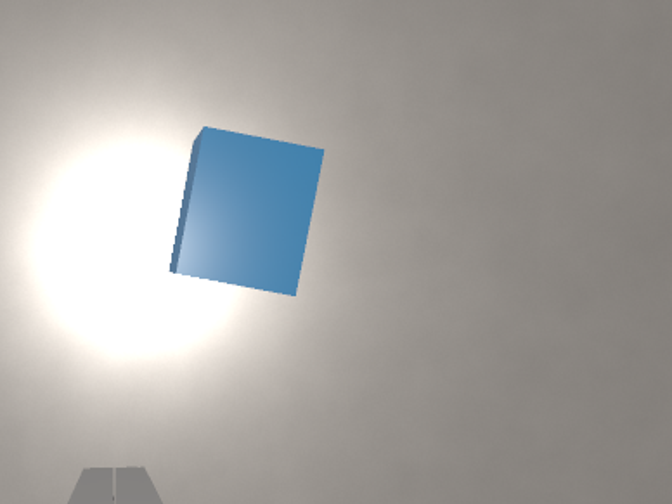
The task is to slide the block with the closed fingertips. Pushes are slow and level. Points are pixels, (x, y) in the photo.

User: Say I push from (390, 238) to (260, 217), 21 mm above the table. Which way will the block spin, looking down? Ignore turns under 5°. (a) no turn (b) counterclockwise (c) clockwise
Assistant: a
